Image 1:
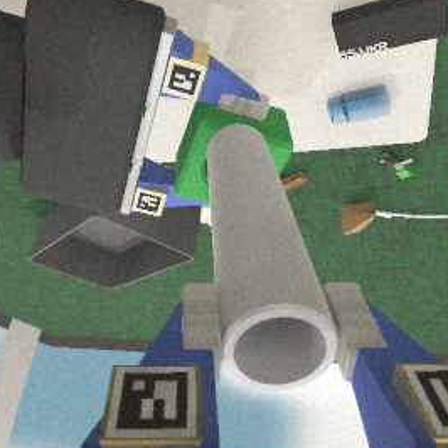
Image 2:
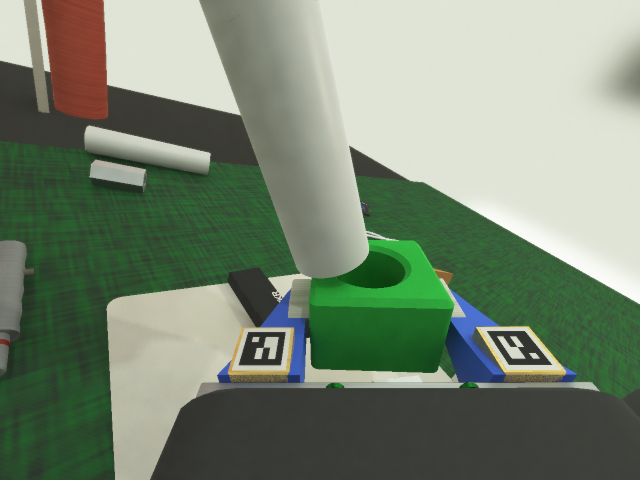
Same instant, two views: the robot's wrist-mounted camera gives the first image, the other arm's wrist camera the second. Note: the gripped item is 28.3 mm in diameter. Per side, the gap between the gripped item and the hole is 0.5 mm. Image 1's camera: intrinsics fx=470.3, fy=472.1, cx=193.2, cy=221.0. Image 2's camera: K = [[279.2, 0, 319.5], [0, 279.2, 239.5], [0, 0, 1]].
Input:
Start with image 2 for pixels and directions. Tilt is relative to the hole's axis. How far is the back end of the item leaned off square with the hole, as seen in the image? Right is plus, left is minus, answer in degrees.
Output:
-13°
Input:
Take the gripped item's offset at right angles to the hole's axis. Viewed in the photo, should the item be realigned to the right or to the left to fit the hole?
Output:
Right
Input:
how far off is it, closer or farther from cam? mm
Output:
closer, 5.6 mm
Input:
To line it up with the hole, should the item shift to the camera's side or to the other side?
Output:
the other side
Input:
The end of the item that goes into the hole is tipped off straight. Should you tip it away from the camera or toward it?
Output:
toward
